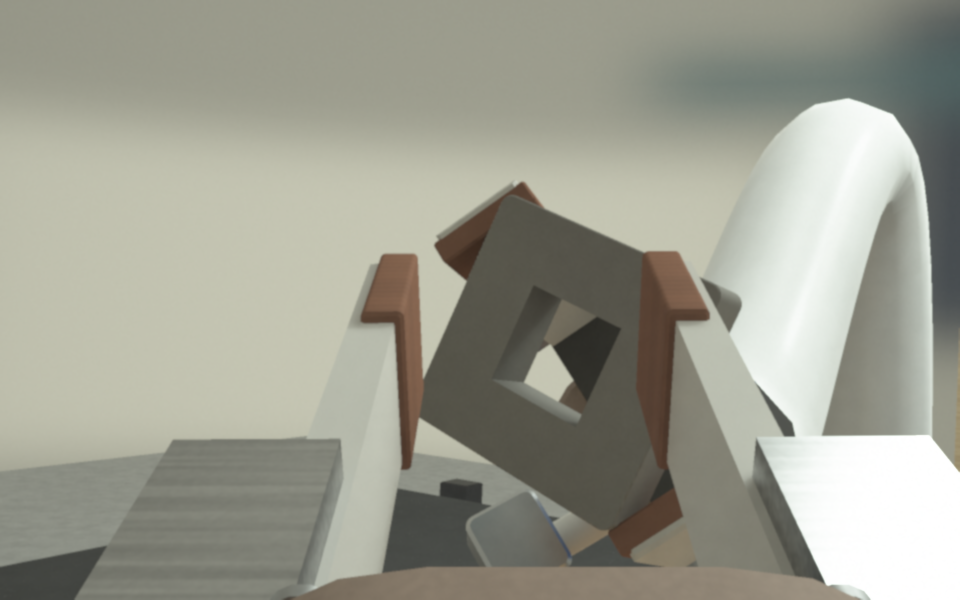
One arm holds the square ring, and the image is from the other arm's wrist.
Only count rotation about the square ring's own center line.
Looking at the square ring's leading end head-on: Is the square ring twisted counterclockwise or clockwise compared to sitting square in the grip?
Counterclockwise
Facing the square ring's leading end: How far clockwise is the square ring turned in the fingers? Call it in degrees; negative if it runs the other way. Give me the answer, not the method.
-28.1
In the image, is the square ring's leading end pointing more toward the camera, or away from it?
Toward
